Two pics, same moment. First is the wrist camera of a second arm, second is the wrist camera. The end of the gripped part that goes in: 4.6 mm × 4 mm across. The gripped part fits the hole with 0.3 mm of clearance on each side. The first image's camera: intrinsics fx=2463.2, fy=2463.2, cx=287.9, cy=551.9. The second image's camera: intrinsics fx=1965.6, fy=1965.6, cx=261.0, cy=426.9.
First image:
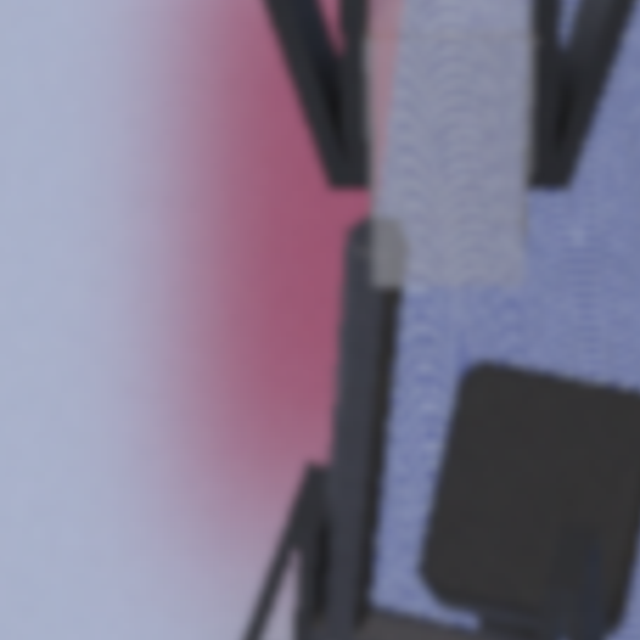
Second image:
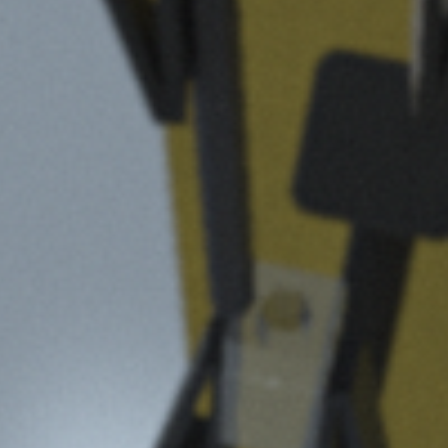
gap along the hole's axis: 0.12 cm

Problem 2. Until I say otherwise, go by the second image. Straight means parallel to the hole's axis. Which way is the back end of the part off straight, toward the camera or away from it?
Away from the camera, by 6°.

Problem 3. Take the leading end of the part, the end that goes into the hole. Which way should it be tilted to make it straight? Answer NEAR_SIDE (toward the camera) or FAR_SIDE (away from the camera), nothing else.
FAR_SIDE
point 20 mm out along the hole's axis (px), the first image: [448, 401]
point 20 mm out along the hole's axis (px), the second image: [294, 202]
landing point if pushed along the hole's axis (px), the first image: [376, 222]

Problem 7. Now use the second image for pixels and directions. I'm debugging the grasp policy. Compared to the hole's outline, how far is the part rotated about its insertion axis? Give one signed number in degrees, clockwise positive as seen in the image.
-13°
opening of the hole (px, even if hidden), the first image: [449, 232]
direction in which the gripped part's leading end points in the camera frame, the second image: [0.03, 0.52, 0.85]
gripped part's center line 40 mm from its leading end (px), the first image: [347, 579]
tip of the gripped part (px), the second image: [233, 301]
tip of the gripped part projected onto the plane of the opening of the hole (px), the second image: [232, 307]
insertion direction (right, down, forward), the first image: [-0.05, -0.53, -0.85]
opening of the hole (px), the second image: [285, 310]
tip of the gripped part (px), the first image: [377, 233]

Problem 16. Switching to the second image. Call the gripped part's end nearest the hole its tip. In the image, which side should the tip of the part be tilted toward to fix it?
Left
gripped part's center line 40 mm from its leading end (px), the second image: [211, 10]

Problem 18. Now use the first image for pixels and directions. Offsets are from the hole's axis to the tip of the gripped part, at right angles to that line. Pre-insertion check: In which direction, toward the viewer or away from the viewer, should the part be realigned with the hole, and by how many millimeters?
Toward the viewer, 1.0 mm

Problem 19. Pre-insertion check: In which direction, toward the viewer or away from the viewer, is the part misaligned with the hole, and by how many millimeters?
Away from the viewer, 1.0 mm
